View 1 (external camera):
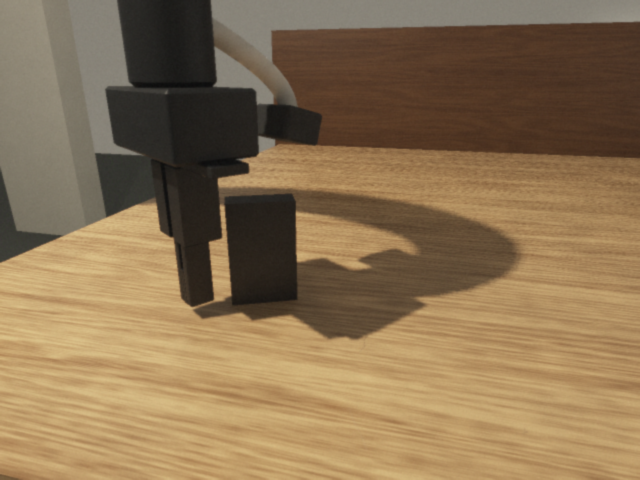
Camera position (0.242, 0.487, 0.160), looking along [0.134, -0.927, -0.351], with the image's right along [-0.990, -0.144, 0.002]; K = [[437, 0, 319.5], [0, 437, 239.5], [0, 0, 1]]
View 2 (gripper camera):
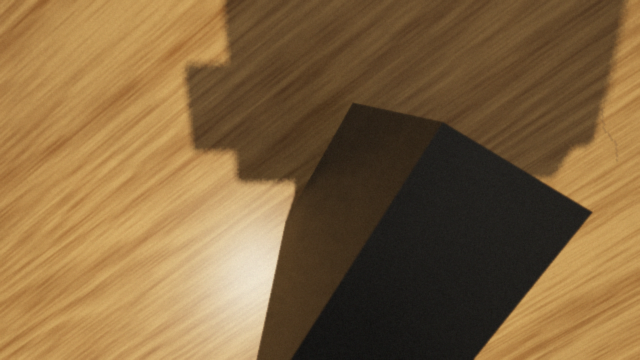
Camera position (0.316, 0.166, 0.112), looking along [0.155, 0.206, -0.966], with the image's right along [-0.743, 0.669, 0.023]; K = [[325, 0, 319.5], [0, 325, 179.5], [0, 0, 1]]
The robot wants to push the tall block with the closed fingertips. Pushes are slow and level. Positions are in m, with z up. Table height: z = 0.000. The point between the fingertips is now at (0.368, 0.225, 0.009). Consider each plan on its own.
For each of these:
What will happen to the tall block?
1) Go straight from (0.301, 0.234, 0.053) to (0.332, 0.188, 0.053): It starts to tip over.
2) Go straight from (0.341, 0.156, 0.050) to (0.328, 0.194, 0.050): It starts to tip over.
